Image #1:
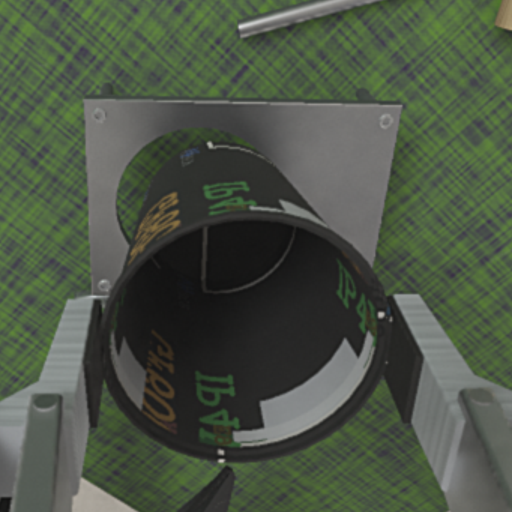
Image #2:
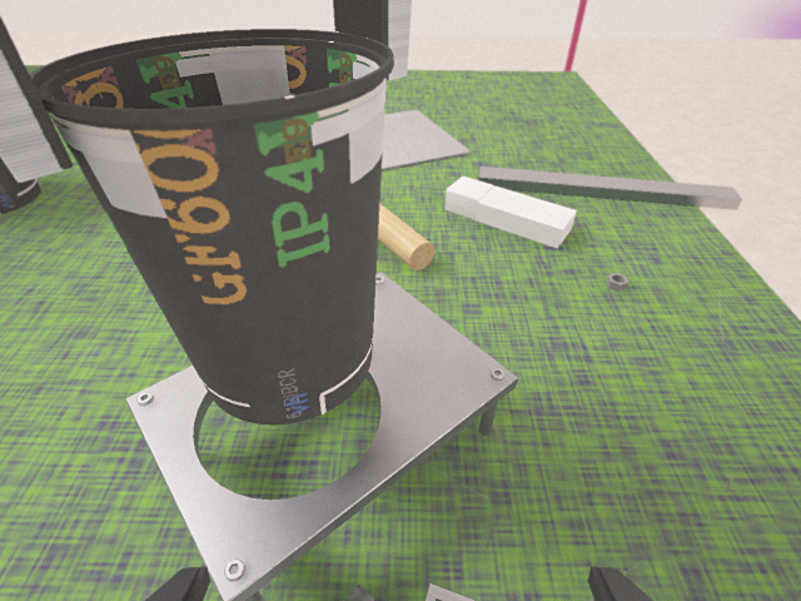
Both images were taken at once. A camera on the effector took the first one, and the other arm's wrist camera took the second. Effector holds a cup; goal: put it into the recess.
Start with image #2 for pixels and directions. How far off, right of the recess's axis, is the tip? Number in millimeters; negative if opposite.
4.2
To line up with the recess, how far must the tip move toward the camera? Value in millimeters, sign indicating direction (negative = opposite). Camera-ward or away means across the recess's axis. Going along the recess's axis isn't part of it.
6.9
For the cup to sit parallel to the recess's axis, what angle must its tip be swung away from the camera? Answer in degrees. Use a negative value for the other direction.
3
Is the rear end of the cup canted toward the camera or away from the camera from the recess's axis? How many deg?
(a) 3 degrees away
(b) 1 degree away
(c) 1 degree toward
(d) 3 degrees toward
a
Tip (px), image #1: (217, 214)
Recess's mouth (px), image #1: (197, 207)
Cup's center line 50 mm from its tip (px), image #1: (230, 277)
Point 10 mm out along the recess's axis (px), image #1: (198, 218)
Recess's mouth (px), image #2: (289, 409)
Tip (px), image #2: (290, 357)
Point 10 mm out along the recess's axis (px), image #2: (285, 391)
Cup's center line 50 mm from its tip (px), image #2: (260, 222)
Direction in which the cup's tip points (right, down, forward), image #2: [0.01, 0.78, 0.62]
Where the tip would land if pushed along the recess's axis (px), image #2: (298, 391)
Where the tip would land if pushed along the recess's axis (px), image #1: (214, 195)
